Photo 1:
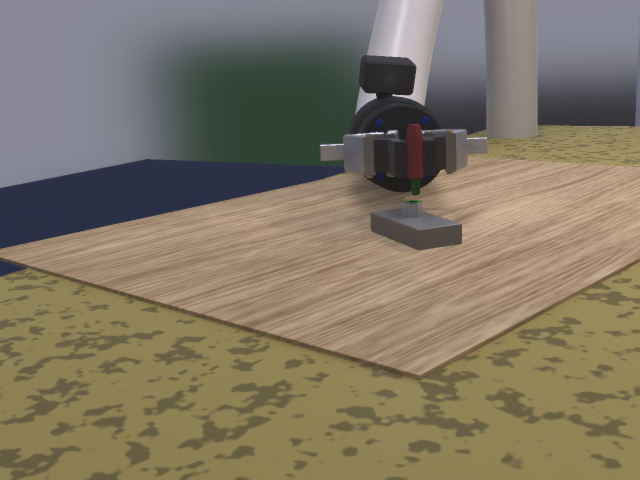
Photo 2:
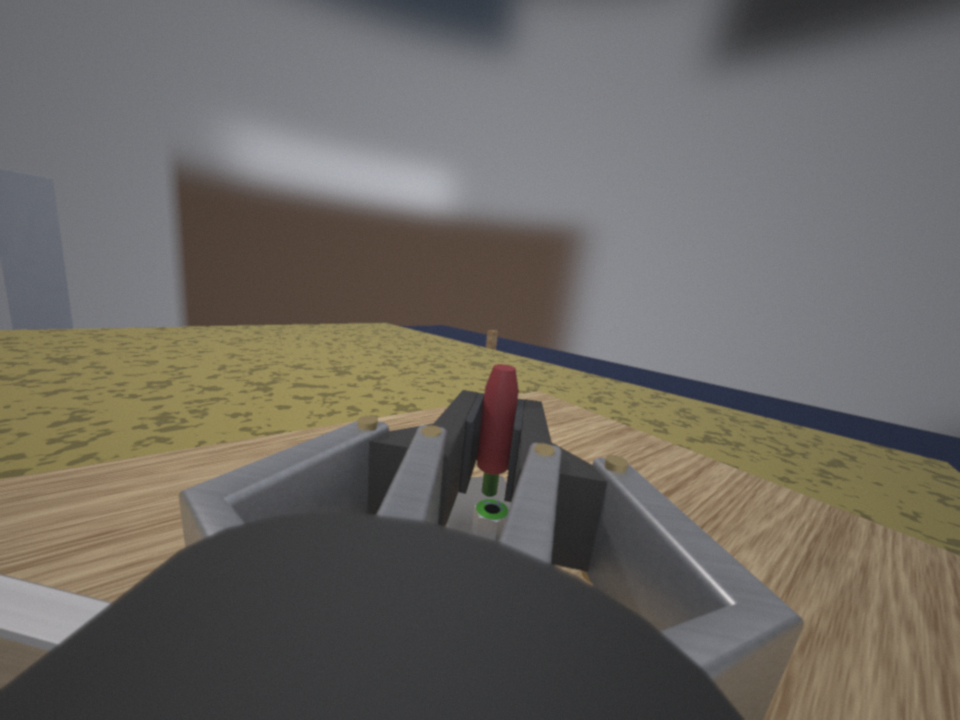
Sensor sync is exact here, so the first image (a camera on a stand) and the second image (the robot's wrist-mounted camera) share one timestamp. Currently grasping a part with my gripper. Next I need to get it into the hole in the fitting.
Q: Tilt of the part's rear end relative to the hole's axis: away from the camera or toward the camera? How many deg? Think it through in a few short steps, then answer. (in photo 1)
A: If it were straight, the part would be seen about 80° from end-on
It's seen about 83° from end-on
Its rear end leans 83 - 80 = 3° away from the camera, so its leading end points toward the camera
So: Away, 3°
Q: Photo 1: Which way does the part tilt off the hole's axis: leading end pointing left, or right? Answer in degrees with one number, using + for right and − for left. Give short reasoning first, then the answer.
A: Leading end at (415, 194)
30 mm back along its center line: (414, 148)
If it were straight, that would be at (415, 148)
The difference has a component of 0.3 px left
At about 1.57 px/mm, that's 0.3 / 1.57 = 0.2 mm
Its rear end leans asin(0.2 / 30) = 0° that way
So: 0
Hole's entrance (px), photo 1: (413, 201)
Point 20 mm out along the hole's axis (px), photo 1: (412, 171)
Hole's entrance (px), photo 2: (492, 509)
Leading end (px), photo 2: (489, 493)
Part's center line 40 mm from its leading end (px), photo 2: (502, 383)
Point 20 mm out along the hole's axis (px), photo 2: (499, 455)
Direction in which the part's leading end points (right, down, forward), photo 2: [-0.10, 0.96, 0.26]
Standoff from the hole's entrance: 4.7 mm
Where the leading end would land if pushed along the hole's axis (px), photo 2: (487, 505)
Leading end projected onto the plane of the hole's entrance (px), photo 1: (416, 201)
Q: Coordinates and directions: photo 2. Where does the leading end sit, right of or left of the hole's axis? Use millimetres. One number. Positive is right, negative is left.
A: -1.7
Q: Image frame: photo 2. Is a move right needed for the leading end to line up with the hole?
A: Yes
